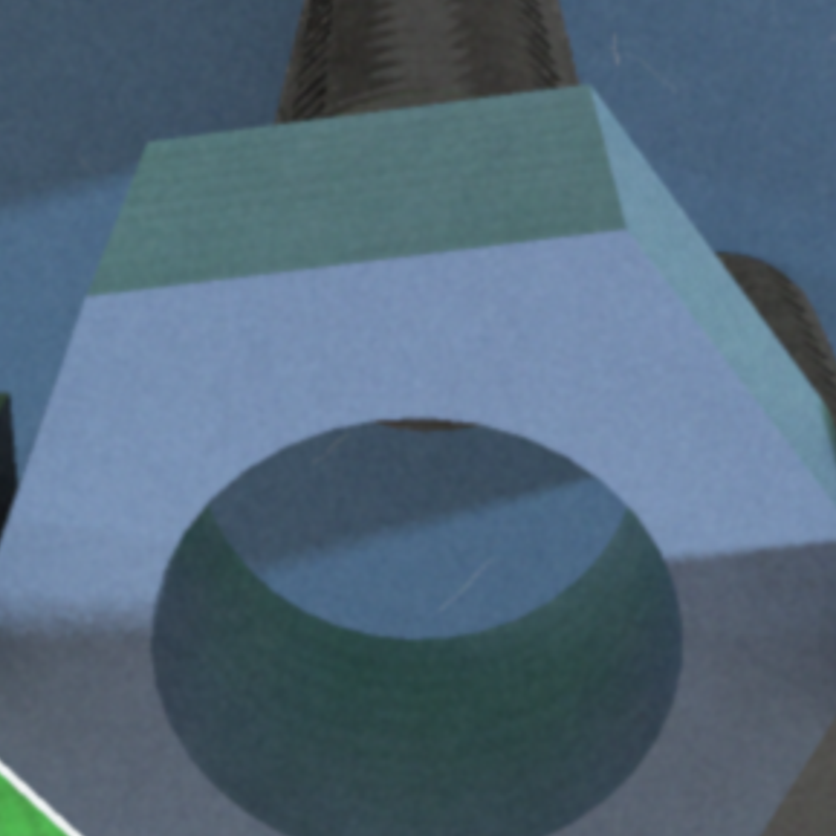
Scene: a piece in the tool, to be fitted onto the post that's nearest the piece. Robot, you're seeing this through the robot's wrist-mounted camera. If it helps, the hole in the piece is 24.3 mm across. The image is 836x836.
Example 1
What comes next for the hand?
Move the piece 0.7 mm right and 2.2 mm closer to the camera. Then push it straight on.

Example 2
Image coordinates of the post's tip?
(431, 274)

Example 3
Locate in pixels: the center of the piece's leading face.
(418, 452)

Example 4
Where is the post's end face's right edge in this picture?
(601, 274)

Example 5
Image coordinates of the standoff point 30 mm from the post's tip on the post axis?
(432, 496)

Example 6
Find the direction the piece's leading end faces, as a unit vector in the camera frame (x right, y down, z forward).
[0.00, -0.50, 0.86]

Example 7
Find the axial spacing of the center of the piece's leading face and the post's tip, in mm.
20.8

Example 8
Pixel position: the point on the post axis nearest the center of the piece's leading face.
(432, 416)

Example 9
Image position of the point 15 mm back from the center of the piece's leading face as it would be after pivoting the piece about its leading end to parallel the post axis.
(417, 594)

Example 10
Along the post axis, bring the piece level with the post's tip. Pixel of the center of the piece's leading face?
(419, 306)
